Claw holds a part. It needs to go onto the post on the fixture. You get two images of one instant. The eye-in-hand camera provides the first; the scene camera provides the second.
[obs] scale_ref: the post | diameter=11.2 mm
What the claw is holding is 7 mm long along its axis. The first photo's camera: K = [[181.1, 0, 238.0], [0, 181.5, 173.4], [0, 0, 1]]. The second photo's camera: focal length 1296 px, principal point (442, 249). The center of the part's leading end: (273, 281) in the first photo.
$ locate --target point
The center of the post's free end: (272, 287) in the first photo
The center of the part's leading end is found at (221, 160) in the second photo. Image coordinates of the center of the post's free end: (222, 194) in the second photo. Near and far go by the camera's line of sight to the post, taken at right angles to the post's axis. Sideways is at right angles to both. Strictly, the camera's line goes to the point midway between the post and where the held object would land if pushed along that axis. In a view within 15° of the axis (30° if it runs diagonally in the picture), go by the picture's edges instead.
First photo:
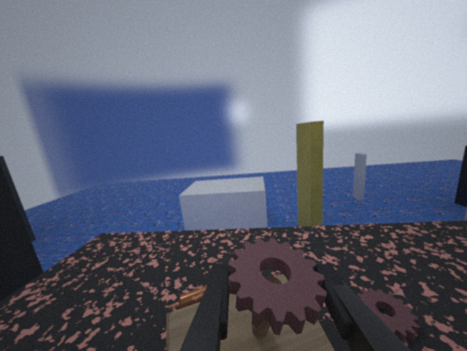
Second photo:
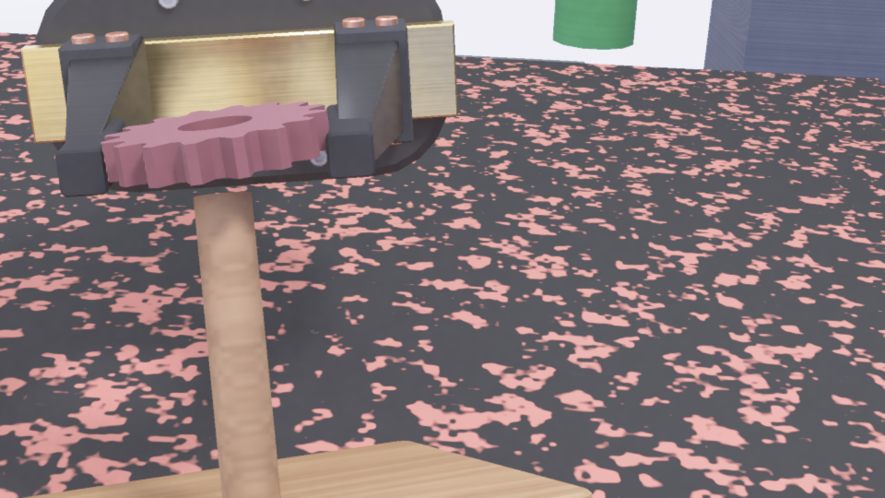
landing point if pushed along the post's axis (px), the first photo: (271, 288)

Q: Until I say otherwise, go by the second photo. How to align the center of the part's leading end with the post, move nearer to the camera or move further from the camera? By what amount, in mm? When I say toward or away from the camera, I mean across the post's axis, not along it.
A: nearer, 0.2 mm
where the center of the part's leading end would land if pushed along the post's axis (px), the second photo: (224, 194)

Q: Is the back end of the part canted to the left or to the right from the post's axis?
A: left
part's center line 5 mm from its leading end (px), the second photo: (217, 135)
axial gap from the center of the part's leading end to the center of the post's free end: 6.6 mm
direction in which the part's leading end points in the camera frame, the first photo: [-0.07, 0.94, 0.34]
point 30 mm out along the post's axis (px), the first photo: (282, 253)
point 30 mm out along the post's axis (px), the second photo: (207, 41)

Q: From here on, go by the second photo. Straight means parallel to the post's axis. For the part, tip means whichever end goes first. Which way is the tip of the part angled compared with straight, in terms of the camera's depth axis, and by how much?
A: Away from the camera, 15°

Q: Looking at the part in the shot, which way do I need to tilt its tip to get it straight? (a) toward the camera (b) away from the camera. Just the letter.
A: a
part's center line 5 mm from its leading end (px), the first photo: (274, 273)

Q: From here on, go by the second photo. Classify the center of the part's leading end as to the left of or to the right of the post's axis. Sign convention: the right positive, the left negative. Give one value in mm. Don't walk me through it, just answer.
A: +0.5

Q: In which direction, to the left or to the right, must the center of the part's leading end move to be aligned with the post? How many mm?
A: left, 0.5 mm

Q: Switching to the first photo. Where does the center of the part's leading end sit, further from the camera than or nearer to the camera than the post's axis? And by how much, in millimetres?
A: nearer, 0.4 mm
